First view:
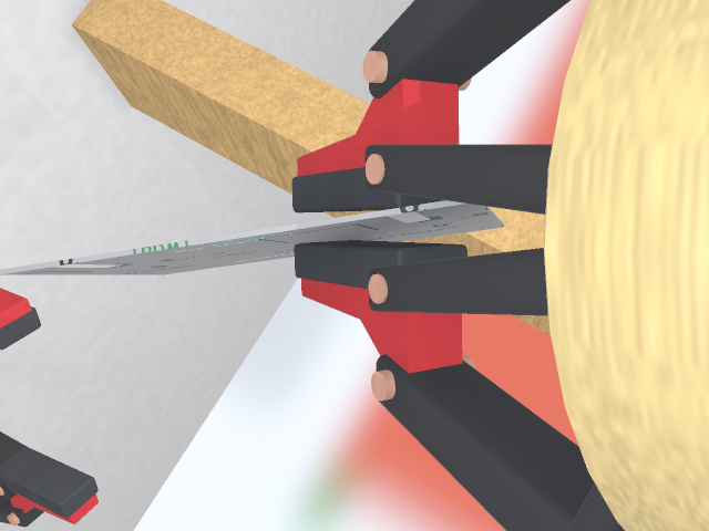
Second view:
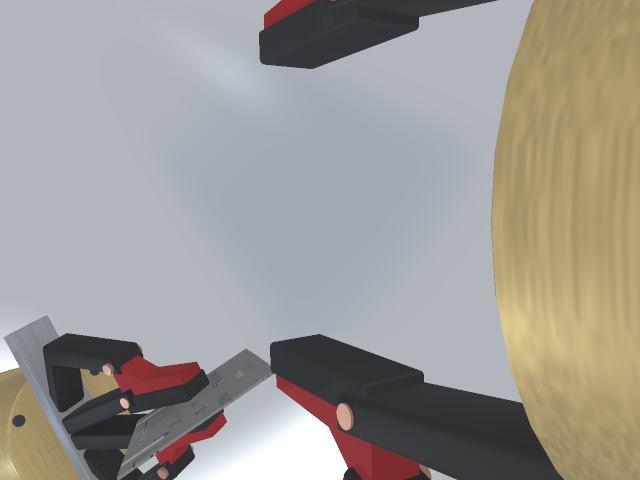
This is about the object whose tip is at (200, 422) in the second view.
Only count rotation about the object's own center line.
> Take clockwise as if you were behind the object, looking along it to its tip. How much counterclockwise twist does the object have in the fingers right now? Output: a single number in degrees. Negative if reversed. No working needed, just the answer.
-6
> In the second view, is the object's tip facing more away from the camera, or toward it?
Toward
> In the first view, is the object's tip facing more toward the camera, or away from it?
Away
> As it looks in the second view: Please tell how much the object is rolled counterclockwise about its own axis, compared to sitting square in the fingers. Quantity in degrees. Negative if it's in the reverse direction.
6
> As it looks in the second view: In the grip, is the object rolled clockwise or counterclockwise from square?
Counterclockwise
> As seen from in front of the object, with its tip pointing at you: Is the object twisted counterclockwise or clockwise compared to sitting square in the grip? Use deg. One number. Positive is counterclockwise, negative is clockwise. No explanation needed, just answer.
6
